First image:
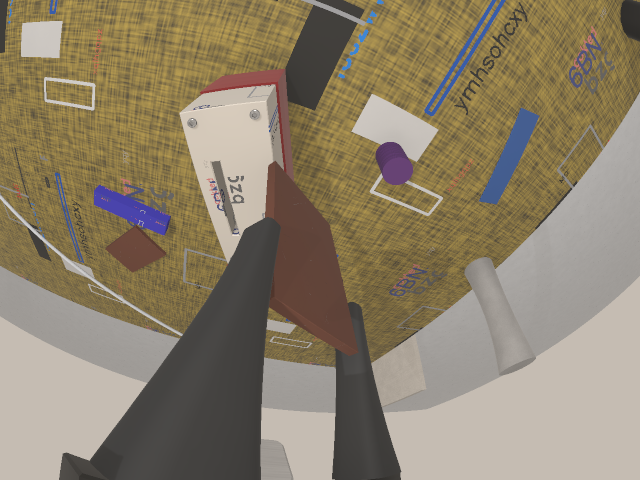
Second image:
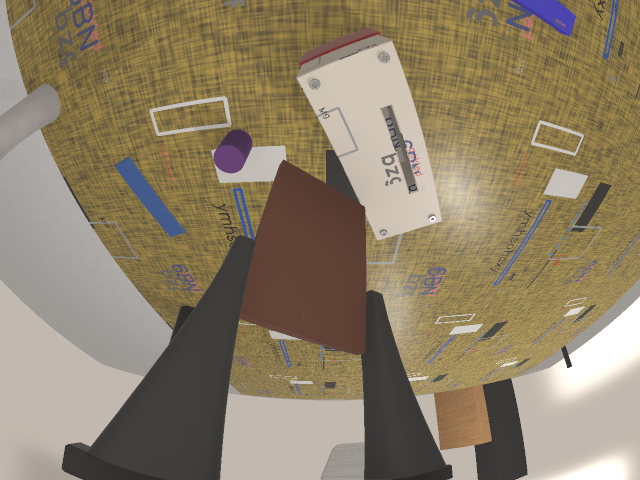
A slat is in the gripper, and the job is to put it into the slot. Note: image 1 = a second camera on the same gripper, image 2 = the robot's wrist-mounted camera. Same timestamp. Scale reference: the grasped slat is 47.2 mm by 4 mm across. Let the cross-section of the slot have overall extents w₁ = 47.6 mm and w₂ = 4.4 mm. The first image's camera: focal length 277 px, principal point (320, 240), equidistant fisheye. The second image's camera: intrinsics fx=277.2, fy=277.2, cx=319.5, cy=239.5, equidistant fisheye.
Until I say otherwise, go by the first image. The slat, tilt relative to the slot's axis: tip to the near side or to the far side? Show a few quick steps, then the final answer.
Tip at (301, 196)
50 mm back along its center line: (311, 274)
If it were straight, that would be at (298, 278)
The difference has a component of 5.6 px to the near side
At about 1.79 px/mm, that's 5.6 / 1.79 = 3.1 mm
Its rear end leans asin(3.1 / 50) = 4° that way, so its tip points to the far side
=> Far side

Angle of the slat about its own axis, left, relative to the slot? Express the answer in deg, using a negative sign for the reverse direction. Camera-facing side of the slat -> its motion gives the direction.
31

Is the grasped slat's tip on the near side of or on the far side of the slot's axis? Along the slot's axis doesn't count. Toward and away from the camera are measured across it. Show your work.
The first image: tip at (301, 196), slot at (226, 202)
The second image: tip at (324, 186), slot at (402, 153)
Let g be the gap along the axis, d the offset away from the first image's camera, and s the offset to the right in the first image
s ≈ 36.9 mm
In the first image it looks -15.6 mm out along the axis: 0.64 g + 0.75 d - 0.15 s = -15.6
In the second image it looks -1.0 mm out along the axis: 0.52 g - 0.77 d - 0.36 s = -1.0
Solving: g = 1.7 mm, d = -14.8 mm
=> Near side

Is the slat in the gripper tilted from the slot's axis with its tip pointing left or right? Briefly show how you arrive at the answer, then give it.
Tip at (301, 196)
50 mm back along its center line: (311, 274)
If it were straight, that would be at (298, 278)
The difference has a component of 11.0 px right
At about 2.72 px/mm, that's 11.0 / 2.72 = 4.0 mm
Its rear end leans asin(4.0 / 50) = 5° that way, so its tip points left
=> Left

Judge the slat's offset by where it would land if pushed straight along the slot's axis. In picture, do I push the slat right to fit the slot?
No

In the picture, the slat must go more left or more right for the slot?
More left
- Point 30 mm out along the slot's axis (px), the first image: (211, 243)
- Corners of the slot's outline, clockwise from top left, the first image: (211, 162), (219, 161), (239, 235), (232, 235)
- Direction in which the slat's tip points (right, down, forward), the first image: [-0.12, -0.67, 0.73]
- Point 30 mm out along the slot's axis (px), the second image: (419, 192)
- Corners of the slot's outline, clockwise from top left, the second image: (381, 108), (391, 105), (417, 190), (409, 193)
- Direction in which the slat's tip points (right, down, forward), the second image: [0.09, -0.77, 0.64]
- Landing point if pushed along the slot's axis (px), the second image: (324, 184)
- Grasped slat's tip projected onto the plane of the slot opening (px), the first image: (301, 194)

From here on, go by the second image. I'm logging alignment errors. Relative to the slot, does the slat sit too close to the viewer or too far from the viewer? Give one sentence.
It sits too far from the viewer.

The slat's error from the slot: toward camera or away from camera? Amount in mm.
Away from camera, 9.2 mm.

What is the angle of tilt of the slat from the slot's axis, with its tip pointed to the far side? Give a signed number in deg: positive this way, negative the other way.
-3

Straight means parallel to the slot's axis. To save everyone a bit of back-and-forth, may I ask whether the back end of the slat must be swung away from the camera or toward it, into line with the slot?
Toward
